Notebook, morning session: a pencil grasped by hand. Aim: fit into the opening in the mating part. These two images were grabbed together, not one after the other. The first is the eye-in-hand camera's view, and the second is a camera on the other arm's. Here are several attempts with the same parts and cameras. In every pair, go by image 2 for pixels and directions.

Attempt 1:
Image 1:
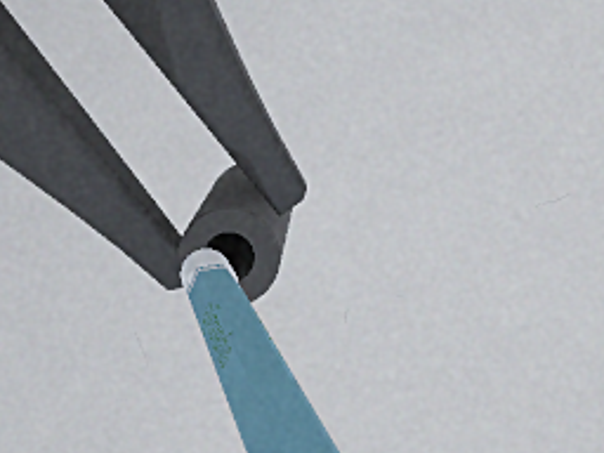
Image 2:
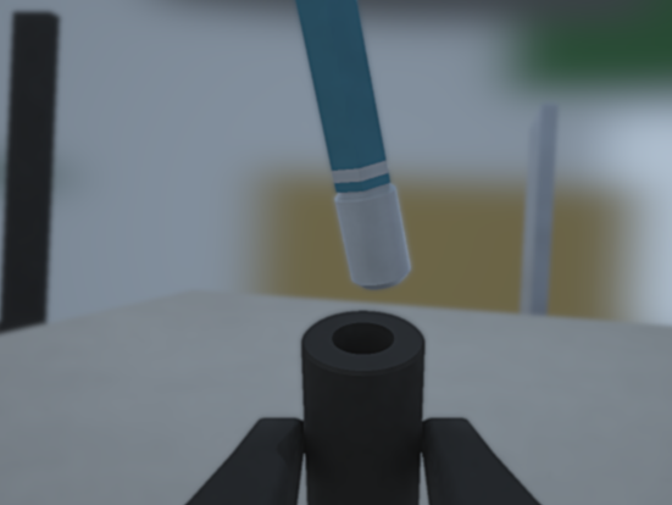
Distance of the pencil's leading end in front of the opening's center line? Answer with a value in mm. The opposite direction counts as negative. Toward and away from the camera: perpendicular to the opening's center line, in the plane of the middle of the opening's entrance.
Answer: 1
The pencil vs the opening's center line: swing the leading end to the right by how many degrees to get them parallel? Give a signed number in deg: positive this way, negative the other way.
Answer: -11
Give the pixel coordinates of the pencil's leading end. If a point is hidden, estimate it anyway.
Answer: (382, 281)
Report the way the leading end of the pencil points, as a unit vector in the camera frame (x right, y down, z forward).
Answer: [0.19, 0.94, 0.27]

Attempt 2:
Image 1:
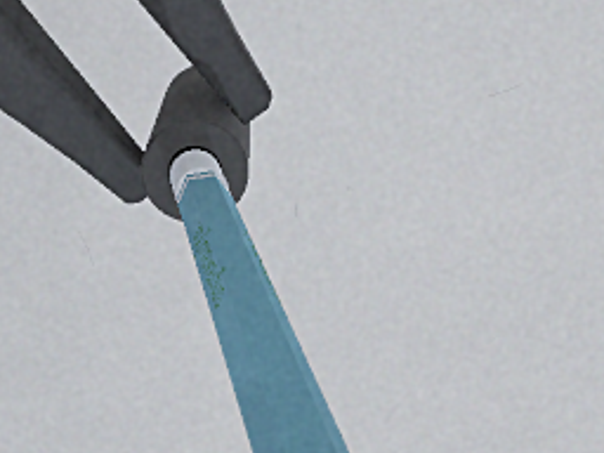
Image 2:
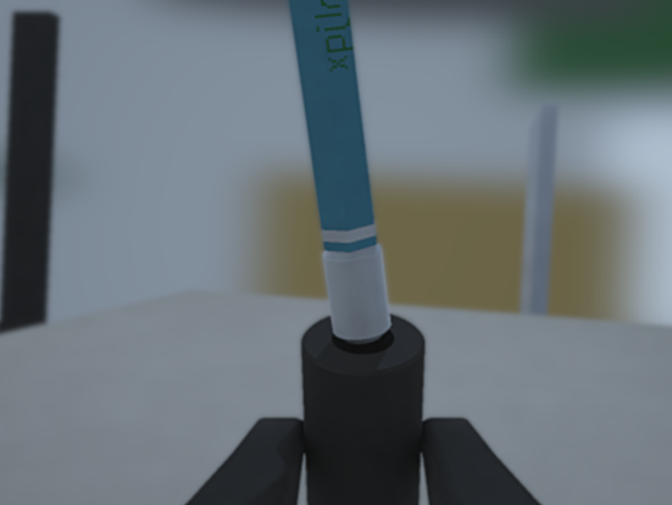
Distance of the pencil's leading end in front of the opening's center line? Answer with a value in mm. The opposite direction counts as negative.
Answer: 0
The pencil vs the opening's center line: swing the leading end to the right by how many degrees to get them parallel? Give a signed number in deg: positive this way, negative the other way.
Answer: -7
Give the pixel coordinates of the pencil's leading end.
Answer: (362, 334)
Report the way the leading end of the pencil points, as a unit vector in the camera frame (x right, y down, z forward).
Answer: [0.12, 0.96, 0.27]
